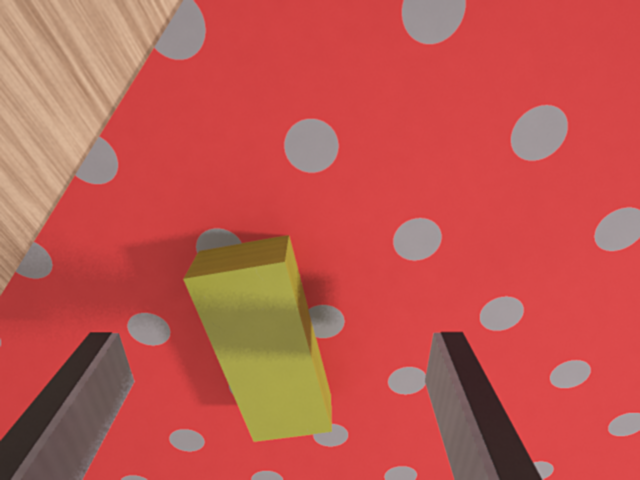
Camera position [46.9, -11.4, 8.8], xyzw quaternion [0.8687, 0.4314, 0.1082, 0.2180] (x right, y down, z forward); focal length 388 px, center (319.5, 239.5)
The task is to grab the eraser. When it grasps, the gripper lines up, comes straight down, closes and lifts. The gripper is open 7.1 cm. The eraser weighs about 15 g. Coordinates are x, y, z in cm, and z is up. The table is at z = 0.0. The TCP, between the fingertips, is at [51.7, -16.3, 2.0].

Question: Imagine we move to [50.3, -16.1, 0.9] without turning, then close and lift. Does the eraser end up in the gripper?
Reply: Yes

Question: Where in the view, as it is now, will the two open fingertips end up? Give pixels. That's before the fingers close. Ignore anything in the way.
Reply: [105, 285] and [393, 284]

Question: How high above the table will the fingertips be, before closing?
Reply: 0.9 cm
